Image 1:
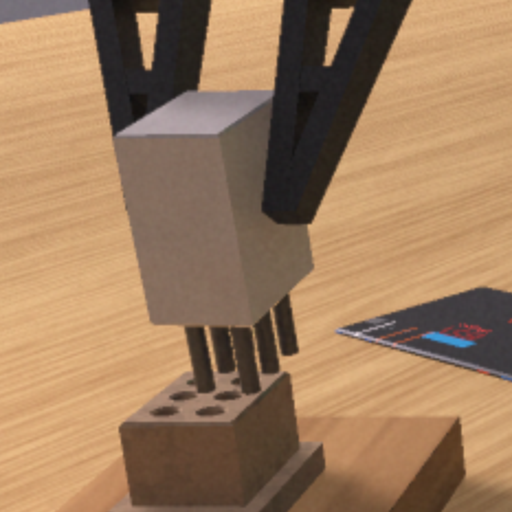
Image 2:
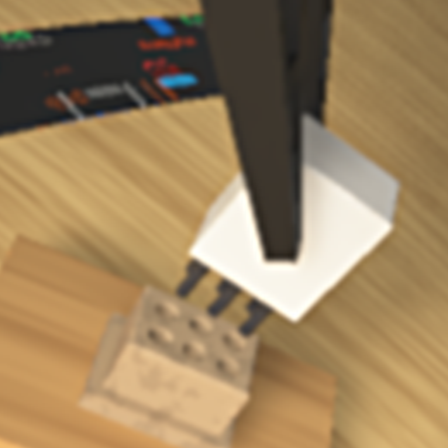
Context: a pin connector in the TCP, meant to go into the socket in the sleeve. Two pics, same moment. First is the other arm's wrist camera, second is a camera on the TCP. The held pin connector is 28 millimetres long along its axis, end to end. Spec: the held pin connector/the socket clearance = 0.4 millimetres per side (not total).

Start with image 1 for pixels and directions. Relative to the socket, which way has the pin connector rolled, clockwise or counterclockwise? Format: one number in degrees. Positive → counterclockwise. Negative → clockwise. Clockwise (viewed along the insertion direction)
-4
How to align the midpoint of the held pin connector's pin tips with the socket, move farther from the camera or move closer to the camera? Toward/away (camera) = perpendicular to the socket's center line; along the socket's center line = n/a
Farther
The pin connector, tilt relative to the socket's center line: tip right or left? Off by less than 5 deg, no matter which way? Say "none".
none
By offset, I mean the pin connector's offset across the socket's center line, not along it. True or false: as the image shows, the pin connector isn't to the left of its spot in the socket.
True
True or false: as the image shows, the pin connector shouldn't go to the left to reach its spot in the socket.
False
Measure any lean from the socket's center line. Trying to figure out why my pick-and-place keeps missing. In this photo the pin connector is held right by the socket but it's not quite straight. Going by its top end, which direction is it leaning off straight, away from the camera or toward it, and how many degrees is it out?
Toward the camera, 5°
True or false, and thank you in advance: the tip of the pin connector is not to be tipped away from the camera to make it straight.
True
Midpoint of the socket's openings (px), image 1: (206, 395)
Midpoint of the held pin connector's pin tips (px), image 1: (248, 370)
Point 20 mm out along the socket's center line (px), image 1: (179, 212)
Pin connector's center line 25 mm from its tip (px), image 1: (206, 141)
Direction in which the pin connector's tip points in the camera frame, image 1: [0.07, 0.89, 0.45]
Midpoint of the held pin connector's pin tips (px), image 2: (217, 301)
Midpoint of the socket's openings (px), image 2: (197, 338)
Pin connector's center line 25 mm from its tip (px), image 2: (328, 181)
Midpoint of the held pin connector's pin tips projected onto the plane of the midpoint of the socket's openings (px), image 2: (207, 314)
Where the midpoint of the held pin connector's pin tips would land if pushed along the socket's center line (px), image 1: (252, 396)
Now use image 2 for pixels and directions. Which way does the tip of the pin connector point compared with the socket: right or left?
Left
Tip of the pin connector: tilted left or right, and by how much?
Left by 6°
